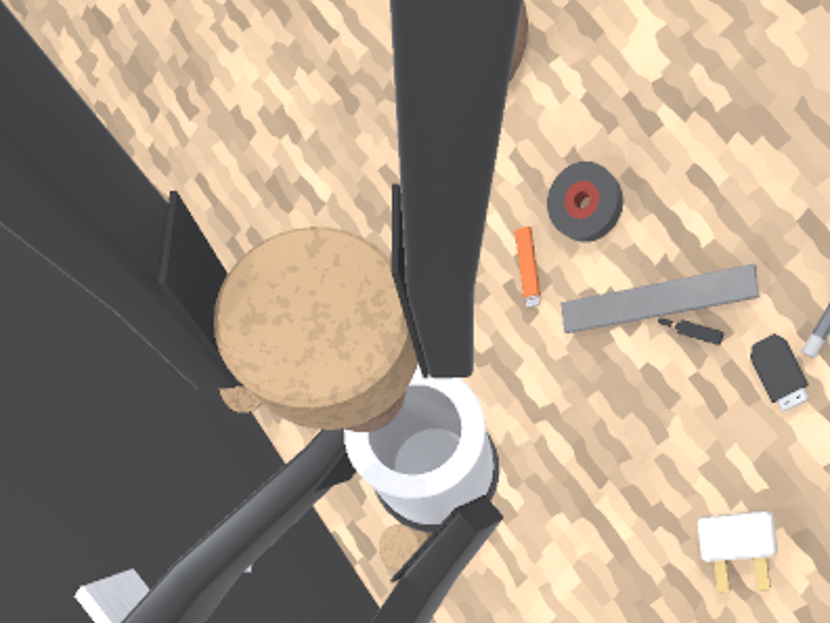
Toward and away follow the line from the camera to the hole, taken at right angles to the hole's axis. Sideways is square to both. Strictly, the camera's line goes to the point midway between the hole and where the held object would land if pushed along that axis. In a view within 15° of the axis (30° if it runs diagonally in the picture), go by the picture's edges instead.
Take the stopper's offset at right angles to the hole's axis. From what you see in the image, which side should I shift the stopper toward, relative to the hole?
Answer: The right
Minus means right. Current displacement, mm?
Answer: 5.0 mm
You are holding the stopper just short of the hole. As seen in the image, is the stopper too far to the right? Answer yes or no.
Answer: No
